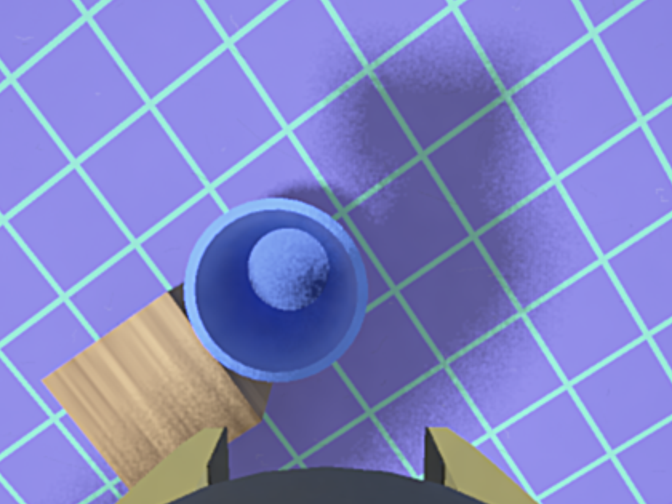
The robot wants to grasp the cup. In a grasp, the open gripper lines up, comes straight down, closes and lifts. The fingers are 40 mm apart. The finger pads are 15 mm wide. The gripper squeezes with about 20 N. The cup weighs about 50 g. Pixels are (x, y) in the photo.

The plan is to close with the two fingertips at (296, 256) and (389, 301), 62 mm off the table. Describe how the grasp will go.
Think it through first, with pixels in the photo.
Way in: clear.
The fingers overlap it by 26 mm from their tips.
Width at the pads: 13 mm
Once gripped, the pads press on it about 5° from head-on.
Weight: about 50 g
Center of mass: (283, 278), 28 mm horizontally from the middle of where it's gripped
The pads can hold that.
Answer: It's held firmly, and lifts cleanly.
